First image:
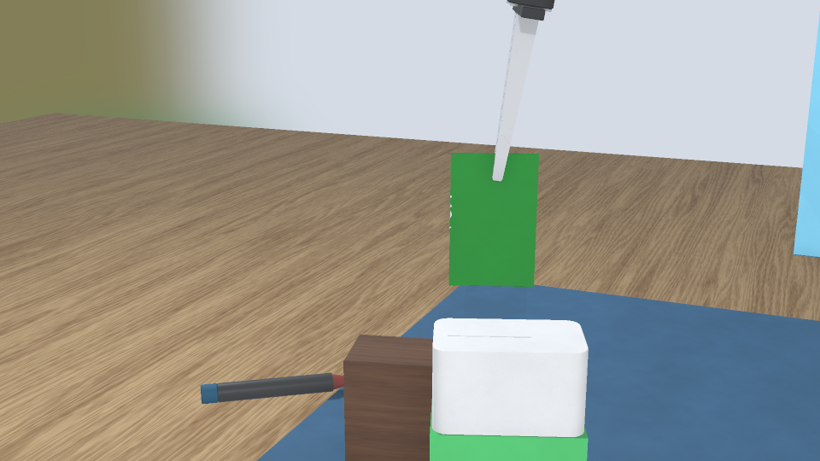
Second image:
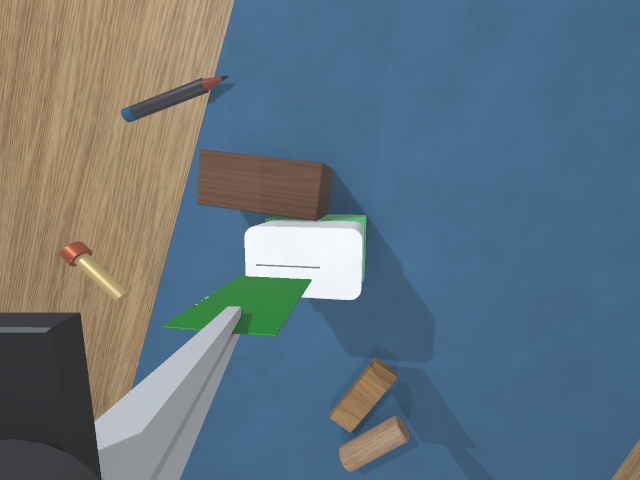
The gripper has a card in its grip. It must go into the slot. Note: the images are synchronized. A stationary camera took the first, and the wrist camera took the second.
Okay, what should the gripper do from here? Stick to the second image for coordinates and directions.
It's lined up and straight, so push it straight in.

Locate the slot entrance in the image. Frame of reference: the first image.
(490, 336)

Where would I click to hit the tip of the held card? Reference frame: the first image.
(491, 286)

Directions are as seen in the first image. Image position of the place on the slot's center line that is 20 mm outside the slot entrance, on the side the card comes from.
(490, 307)

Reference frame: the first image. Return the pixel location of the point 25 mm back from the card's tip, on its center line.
(492, 248)

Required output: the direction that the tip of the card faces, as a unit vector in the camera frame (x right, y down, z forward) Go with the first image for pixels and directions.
[0.00, 0.96, 0.26]

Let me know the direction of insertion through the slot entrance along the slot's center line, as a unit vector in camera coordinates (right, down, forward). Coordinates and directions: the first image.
[0.00, 0.96, 0.26]

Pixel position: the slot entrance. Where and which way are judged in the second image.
(287, 266)

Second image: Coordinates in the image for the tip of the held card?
(274, 278)

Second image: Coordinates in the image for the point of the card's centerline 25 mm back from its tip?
(263, 288)

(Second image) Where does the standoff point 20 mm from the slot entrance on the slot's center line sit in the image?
(280, 272)

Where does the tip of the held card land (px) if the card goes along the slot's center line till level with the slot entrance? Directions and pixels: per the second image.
(287, 266)

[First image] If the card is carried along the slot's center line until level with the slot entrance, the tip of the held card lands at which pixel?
(490, 336)
